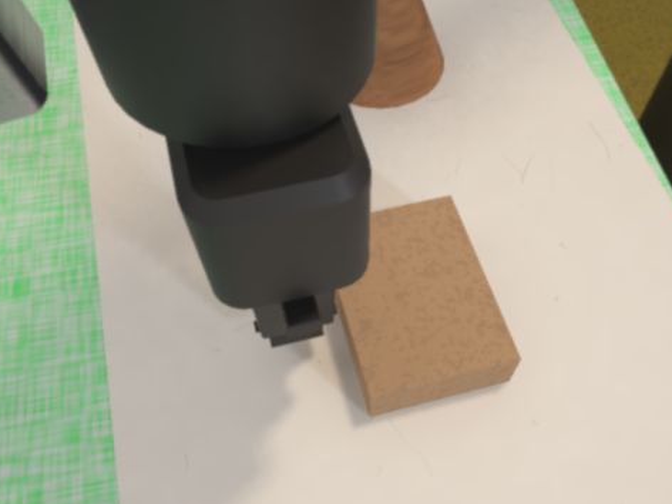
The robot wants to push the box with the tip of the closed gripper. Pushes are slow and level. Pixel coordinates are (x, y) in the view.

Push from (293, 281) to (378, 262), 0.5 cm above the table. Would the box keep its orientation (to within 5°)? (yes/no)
no

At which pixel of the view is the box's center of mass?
(412, 301)
